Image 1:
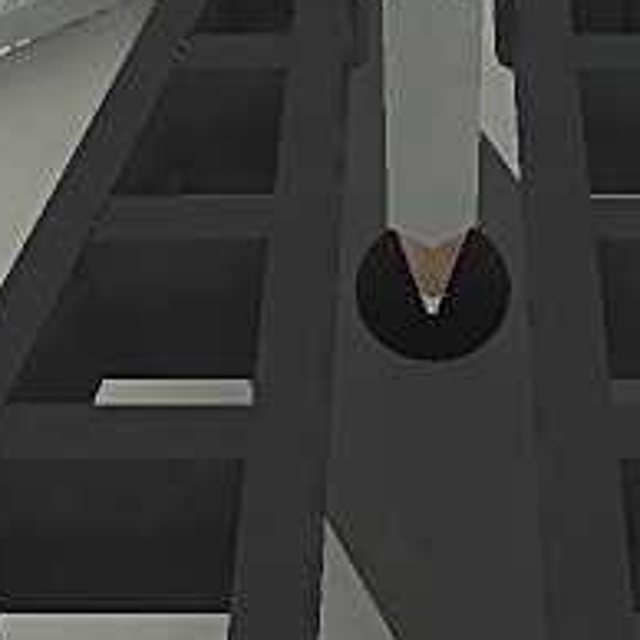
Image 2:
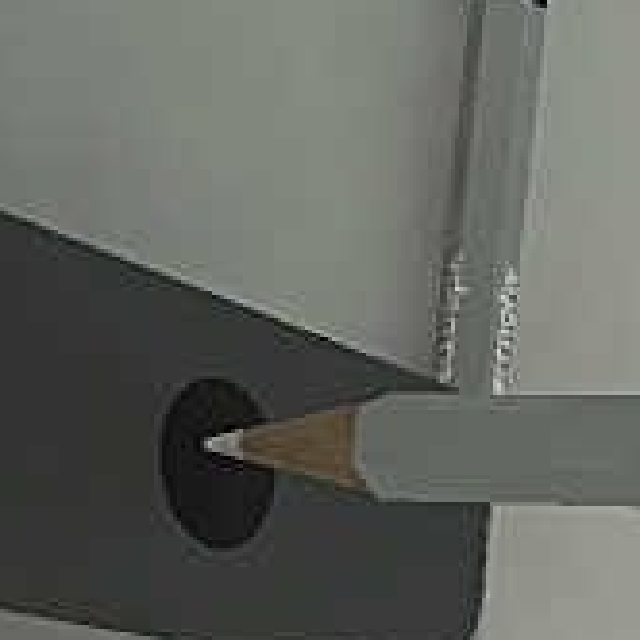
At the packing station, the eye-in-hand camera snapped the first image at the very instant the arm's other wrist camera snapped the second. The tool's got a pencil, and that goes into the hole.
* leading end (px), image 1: (431, 309)
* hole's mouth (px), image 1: (432, 287)
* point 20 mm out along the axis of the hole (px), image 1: (433, 167)
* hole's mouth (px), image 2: (219, 463)
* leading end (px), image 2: (207, 444)
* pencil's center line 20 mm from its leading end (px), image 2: (404, 447)
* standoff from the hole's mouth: 0.2 mm
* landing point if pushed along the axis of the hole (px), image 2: (205, 444)
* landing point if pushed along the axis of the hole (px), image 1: (431, 310)

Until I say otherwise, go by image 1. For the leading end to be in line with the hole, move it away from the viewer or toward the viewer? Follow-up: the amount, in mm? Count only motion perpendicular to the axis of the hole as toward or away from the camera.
2.3 mm away

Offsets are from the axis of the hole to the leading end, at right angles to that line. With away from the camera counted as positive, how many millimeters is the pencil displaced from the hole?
-2.3 mm

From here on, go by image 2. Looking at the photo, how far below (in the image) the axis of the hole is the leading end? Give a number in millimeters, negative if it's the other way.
-1.6

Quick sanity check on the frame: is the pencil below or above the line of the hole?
Above
